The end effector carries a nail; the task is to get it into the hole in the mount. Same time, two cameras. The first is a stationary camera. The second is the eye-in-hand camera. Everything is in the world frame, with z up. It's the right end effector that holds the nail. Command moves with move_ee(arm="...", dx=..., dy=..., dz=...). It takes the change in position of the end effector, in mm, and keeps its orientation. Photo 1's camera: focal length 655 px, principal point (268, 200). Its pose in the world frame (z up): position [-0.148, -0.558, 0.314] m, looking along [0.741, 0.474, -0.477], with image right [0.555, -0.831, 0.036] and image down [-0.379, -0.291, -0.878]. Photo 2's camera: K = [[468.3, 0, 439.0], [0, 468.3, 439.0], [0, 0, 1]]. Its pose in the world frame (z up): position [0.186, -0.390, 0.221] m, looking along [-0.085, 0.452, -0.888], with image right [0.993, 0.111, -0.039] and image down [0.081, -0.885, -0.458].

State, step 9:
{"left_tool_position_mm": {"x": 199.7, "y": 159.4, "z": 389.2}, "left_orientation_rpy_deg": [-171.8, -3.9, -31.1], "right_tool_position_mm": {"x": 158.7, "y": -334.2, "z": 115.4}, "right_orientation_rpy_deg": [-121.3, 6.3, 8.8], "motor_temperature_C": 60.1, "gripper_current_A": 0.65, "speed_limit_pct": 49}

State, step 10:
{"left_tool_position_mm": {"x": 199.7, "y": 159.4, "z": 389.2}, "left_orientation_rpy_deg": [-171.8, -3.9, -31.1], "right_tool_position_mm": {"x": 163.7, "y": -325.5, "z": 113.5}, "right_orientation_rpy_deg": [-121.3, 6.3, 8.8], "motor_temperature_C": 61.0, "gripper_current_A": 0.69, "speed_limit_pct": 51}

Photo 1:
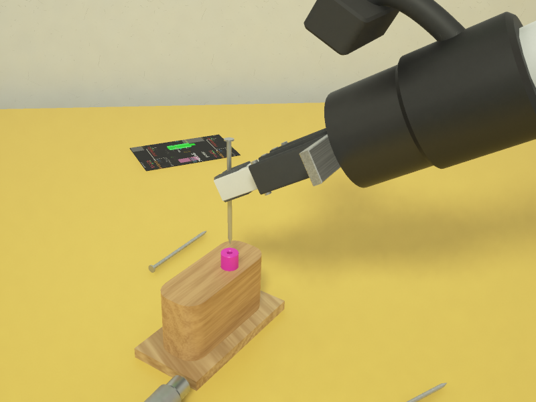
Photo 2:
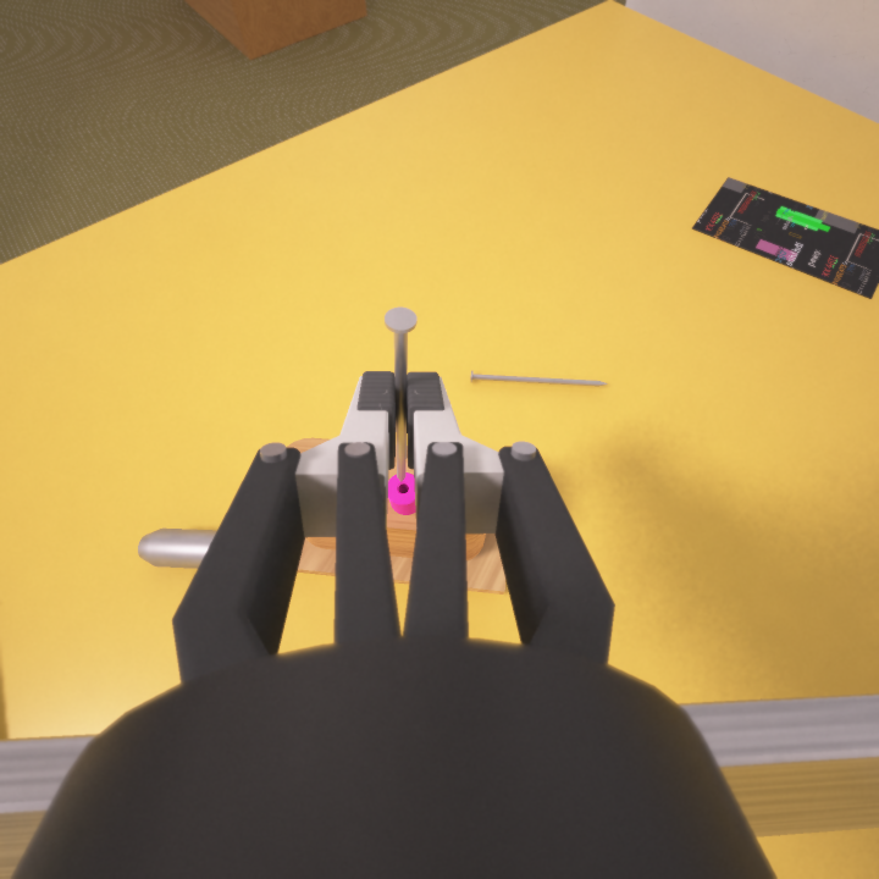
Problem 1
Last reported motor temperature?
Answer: 61.0 C
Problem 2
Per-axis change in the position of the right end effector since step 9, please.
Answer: {"x": 5.0, "y": 8.7, "z": -1.9}
